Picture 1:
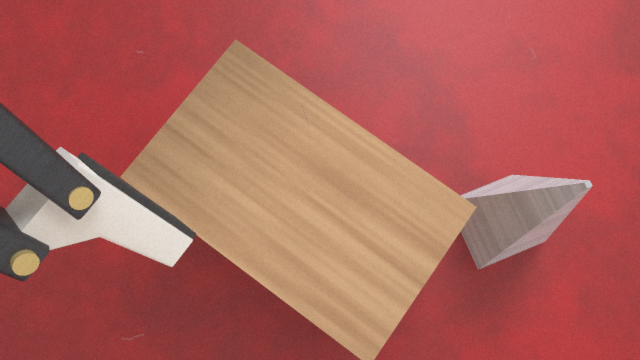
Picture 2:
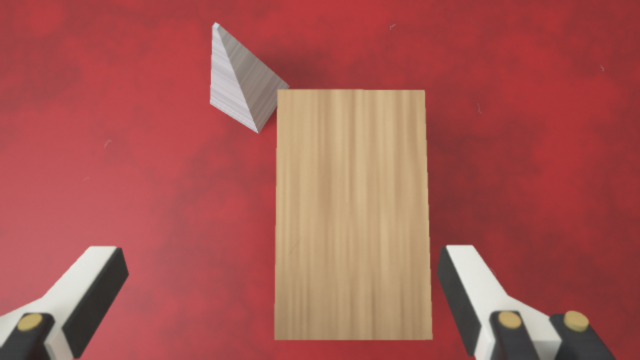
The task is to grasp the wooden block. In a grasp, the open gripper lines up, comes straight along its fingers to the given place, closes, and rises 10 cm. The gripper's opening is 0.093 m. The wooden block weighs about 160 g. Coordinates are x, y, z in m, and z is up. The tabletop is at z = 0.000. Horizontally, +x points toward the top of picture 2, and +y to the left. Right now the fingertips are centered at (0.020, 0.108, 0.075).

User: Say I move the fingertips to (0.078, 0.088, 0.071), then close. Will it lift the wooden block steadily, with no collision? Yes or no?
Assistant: No

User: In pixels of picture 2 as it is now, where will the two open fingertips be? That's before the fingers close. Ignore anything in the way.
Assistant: (204, 75) and (490, 76)
